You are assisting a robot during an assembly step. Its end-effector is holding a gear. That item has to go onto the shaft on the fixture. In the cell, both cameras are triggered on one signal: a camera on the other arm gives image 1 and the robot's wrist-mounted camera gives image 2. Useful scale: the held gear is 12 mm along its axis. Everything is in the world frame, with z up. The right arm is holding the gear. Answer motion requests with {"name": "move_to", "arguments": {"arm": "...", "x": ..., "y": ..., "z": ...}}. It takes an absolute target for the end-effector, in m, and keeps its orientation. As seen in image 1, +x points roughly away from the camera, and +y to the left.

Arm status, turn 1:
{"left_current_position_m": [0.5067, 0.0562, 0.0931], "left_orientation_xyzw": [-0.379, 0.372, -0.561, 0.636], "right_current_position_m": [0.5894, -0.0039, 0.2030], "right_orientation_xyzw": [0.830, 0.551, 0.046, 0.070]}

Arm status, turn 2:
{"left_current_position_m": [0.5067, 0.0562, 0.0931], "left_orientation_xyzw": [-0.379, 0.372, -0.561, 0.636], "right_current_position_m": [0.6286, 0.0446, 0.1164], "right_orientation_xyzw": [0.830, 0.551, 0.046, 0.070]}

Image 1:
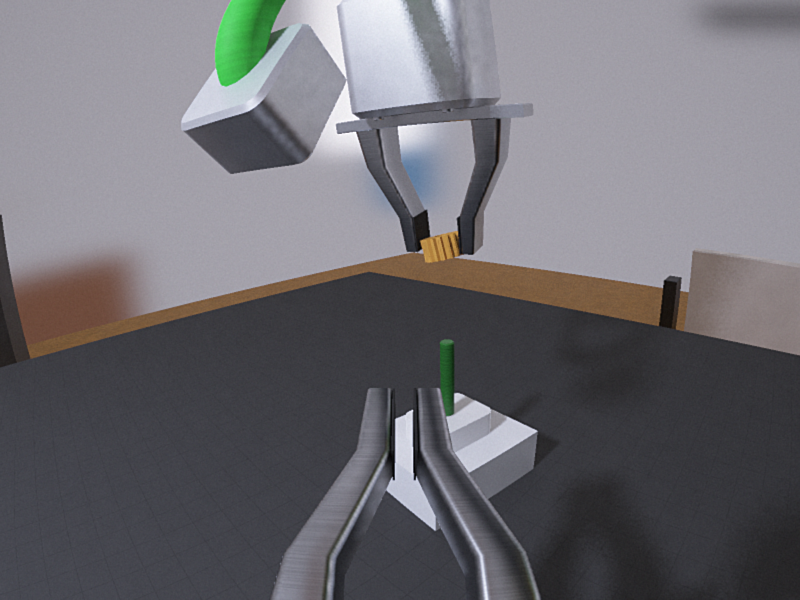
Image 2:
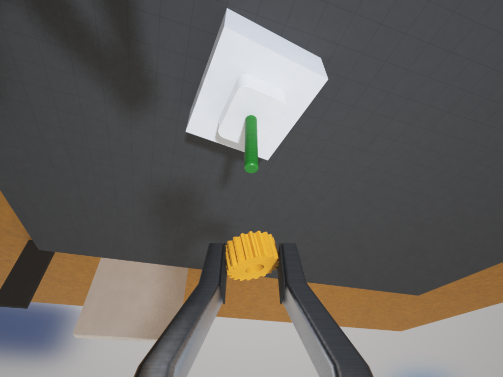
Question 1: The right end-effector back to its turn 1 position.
{"name": "move_to", "arguments": {"arm": "right", "x": 0.5894, "y": -0.0039, "z": 0.2030}}

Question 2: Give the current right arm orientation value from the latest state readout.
[0.830, 0.551, 0.046, 0.070]

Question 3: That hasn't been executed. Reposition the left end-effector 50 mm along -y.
{"name": "move_to", "arguments": {"arm": "left", "x": 0.5067, "y": 0.0062, "z": 0.0931}}
